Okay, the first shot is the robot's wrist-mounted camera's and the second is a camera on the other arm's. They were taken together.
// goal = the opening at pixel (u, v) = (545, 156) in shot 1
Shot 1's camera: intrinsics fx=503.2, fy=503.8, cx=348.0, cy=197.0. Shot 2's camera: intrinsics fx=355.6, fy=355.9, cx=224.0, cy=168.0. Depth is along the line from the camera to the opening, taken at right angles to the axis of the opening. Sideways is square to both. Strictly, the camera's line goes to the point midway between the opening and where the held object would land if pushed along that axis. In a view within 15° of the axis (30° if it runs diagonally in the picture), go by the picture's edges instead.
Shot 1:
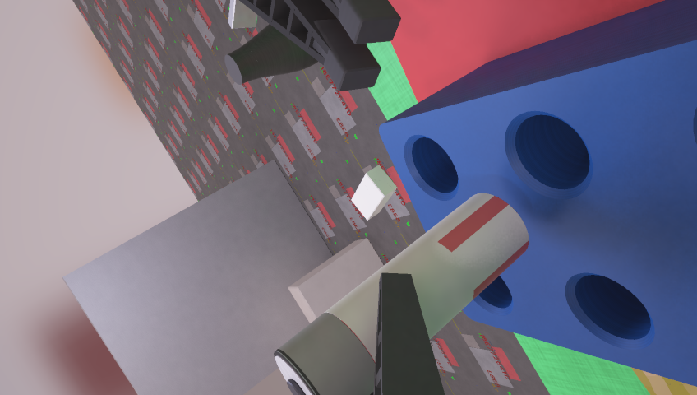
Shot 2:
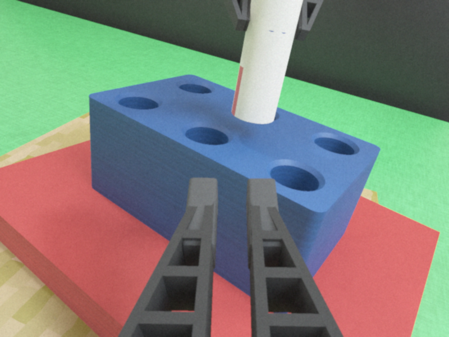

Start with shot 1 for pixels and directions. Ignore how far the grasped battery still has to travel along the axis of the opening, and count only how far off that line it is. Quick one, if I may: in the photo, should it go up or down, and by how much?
Up, 6.3 mm
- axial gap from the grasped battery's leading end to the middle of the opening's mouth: 11.1 mm
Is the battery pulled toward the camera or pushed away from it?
pushed
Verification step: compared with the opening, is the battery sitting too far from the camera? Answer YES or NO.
YES
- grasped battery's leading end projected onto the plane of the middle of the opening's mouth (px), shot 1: (521, 204)
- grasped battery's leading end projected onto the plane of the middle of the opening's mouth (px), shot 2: (248, 136)
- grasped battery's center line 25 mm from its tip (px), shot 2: (263, 64)
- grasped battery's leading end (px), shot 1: (497, 224)
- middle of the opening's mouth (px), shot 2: (207, 132)
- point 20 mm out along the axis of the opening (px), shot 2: (213, 93)
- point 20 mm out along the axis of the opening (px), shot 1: (495, 194)
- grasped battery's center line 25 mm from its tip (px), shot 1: (437, 275)
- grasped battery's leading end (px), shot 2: (252, 115)
